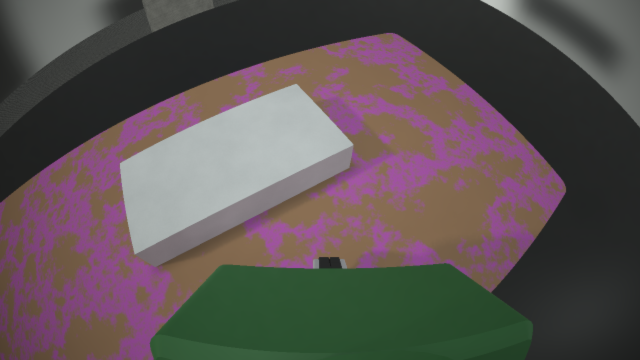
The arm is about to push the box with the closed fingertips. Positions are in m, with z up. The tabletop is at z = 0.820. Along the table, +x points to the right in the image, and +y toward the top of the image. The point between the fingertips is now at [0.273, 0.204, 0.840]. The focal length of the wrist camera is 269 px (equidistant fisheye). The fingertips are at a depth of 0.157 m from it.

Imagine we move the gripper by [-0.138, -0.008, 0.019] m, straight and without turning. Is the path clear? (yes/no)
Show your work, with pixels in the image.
Path of the gripper's tip: [328, 268] to [114, 254]
Height above the table: 0.020 m to 0.039 m
Nothing is in the way.
Answer: yes
